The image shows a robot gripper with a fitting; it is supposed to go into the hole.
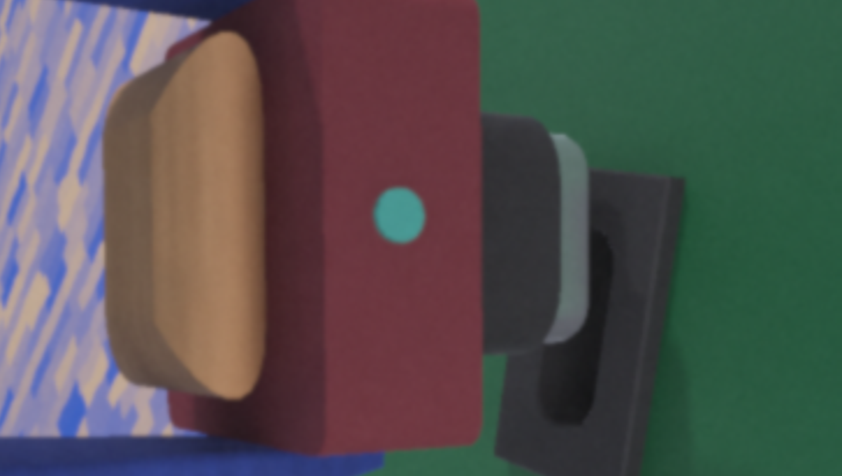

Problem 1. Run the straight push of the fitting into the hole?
Not yet. Tilt the fitting's back end 3 deg up in the image and 4 deg towards the camera, pivoting on its leading end. Twist it 10 deg clockwise, as seen from its back end. Shift the fitting 10.1 mm down in the image and 1.5 mm away from the camera. Then push it straight in.

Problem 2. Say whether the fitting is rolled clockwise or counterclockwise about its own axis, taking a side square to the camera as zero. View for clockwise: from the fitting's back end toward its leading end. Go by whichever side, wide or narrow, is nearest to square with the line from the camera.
Counterclockwise
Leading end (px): [562, 239]
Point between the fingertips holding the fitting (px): [361, 235]
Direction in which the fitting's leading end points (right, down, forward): [0.84, -0.02, 0.55]
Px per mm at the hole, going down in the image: 8.4
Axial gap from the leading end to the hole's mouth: 4.0 mm
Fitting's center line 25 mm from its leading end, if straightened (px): [377, 218]
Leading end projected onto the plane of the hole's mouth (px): [588, 242]
